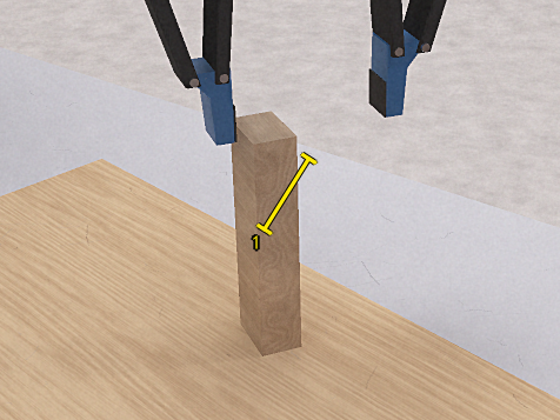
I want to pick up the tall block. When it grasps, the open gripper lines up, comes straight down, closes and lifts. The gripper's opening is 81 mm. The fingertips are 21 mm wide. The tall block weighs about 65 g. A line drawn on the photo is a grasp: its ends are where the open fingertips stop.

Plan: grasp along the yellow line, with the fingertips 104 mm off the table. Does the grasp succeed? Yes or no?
No
